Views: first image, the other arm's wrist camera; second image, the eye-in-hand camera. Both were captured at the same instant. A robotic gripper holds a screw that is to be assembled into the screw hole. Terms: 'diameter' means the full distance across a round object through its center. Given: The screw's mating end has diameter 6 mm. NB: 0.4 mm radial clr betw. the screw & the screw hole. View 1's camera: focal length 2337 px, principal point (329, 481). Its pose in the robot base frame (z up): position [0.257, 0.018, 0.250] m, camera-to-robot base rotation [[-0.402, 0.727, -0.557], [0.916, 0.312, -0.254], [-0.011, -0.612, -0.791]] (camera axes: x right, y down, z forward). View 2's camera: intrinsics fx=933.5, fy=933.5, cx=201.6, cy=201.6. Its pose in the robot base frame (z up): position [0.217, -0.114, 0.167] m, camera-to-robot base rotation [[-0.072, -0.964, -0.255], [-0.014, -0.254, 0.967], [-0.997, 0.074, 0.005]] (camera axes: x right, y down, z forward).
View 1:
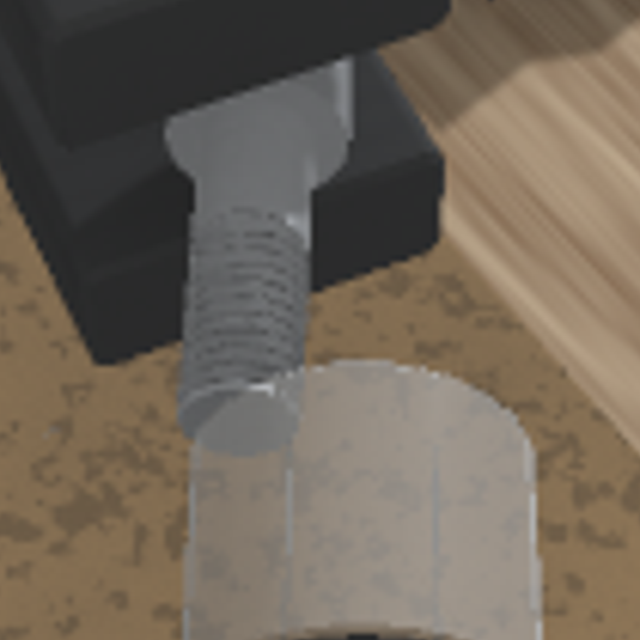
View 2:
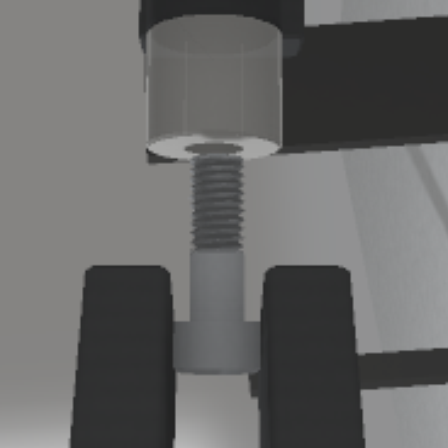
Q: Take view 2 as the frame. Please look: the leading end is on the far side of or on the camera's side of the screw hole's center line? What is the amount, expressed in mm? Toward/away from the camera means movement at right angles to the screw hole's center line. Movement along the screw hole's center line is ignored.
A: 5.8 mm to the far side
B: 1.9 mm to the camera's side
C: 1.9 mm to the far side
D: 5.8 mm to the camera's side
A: D
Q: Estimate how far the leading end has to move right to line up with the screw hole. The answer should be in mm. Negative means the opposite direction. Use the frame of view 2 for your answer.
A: -0.3
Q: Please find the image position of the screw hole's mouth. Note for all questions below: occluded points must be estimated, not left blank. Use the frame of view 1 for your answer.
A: (362, 458)
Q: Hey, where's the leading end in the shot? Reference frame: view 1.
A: (238, 423)
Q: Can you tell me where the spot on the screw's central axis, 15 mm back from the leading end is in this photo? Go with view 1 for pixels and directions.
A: (254, 178)
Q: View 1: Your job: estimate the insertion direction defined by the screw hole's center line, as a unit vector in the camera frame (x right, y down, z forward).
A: [-0.01, 0.83, -0.55]
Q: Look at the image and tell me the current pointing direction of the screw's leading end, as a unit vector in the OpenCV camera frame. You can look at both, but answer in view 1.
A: [-0.03, 0.83, -0.55]
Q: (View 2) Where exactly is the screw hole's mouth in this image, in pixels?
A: (214, 148)
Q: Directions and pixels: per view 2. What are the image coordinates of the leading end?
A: (217, 157)
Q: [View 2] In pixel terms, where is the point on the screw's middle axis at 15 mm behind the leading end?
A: (217, 297)
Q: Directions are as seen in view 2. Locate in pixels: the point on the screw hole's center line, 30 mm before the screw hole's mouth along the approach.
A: (213, 416)
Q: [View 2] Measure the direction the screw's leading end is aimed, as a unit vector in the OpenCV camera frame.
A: [0.00, -0.99, 0.12]
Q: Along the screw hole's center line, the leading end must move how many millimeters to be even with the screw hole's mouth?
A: 2.2 mm
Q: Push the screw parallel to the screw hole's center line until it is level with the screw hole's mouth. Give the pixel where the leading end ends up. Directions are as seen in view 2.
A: (217, 138)
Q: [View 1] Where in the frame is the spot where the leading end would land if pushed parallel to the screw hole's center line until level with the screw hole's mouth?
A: (236, 462)
